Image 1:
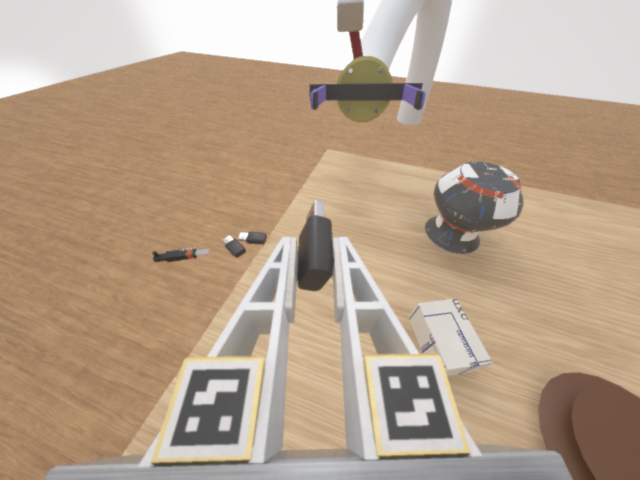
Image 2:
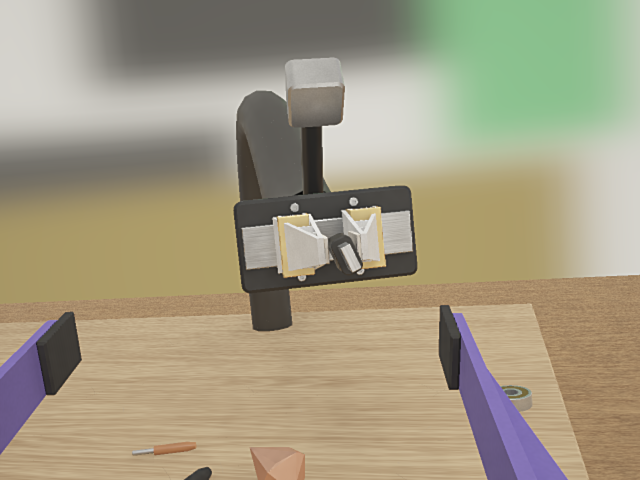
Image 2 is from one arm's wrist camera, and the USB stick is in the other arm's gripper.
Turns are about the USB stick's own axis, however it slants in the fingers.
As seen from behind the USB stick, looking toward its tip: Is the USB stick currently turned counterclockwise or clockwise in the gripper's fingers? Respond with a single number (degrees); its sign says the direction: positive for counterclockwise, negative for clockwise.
-20

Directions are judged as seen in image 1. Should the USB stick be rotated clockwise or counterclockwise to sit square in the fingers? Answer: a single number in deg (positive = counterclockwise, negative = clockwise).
20

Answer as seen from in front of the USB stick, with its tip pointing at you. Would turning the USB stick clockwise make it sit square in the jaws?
yes

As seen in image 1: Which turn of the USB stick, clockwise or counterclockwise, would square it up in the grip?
counterclockwise
